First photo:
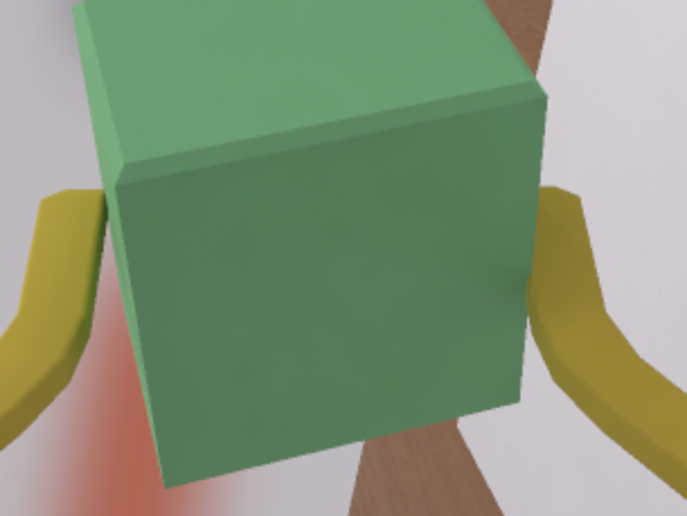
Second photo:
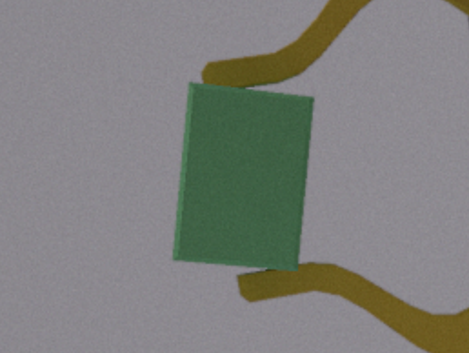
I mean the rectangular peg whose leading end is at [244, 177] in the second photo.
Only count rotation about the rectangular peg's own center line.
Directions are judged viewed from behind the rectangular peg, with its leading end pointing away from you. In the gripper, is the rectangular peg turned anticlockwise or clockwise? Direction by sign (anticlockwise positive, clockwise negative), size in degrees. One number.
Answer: 15
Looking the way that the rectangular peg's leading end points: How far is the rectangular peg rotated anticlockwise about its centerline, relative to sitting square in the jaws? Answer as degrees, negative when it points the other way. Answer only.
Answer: 15
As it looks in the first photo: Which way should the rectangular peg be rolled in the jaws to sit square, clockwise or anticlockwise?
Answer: clockwise
